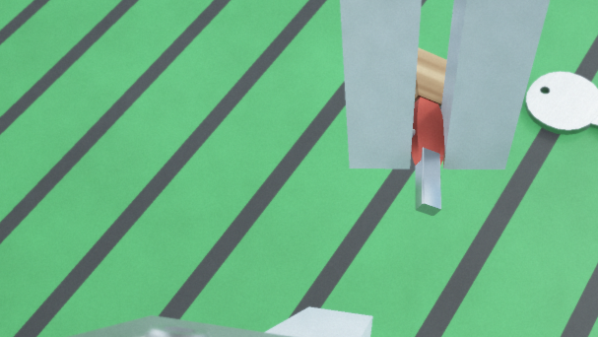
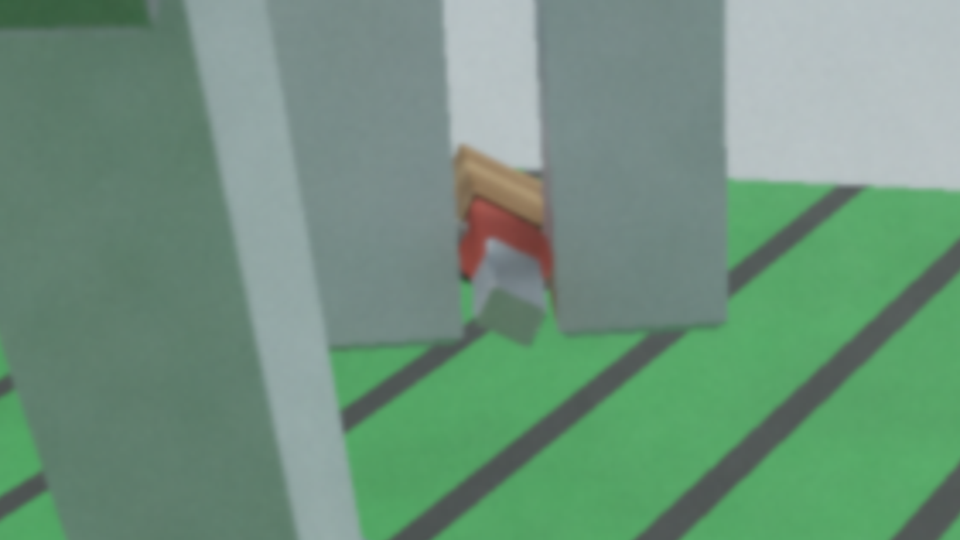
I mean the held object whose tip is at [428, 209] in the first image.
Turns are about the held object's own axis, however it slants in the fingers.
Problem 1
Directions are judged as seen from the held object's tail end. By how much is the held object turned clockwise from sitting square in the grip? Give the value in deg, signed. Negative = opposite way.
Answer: -29
